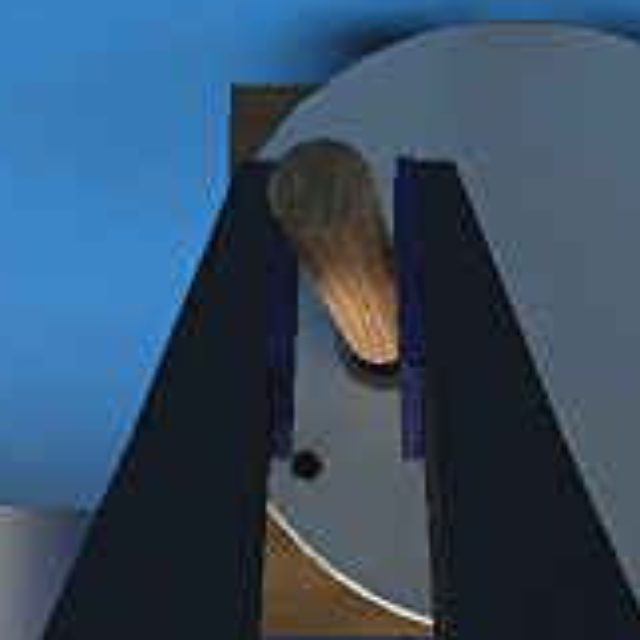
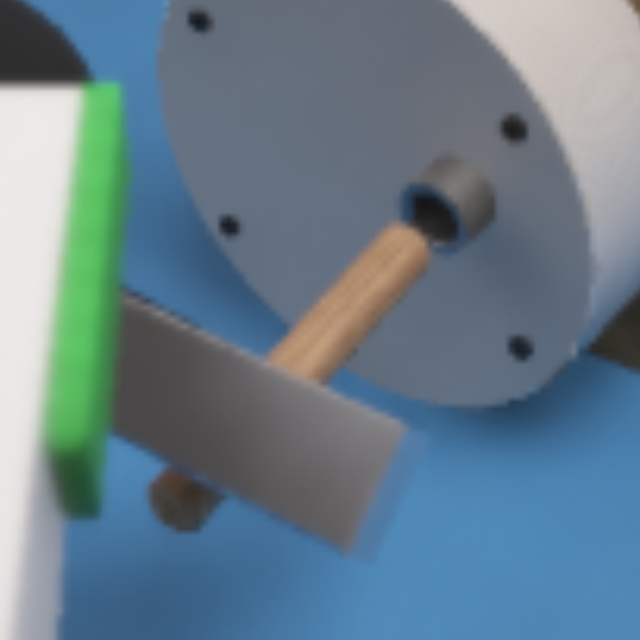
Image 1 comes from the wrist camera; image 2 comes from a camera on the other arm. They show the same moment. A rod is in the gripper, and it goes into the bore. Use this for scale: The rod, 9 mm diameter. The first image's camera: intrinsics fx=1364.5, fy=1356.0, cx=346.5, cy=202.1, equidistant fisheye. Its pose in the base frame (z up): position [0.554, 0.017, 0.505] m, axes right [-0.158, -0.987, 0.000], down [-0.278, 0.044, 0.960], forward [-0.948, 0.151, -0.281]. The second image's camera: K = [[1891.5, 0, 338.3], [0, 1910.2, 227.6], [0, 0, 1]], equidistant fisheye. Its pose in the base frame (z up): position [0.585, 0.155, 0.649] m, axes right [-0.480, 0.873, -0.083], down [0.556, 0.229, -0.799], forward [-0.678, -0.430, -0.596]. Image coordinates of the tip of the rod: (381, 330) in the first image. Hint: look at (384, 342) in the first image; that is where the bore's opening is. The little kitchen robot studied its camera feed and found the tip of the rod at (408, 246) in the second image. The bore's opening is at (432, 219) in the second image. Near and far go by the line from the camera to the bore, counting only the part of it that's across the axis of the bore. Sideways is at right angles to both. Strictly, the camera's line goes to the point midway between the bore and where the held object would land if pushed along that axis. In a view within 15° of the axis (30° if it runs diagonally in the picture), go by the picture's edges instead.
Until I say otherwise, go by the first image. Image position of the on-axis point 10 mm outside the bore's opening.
(386, 328)
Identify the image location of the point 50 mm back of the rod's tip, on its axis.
(337, 228)
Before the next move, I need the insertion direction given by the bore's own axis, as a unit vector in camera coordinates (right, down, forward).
[0.00, 0.28, 0.96]
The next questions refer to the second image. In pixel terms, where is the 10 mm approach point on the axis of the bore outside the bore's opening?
(394, 252)
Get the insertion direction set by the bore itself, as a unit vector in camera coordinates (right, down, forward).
[0.61, -0.51, 0.60]
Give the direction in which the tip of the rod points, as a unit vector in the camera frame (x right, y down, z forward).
[0.52, -0.55, 0.65]
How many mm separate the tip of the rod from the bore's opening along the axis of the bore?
7.3 mm
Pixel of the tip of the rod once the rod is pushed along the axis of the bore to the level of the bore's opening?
(435, 222)
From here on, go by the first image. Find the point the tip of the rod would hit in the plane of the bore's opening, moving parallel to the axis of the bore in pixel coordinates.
(380, 340)
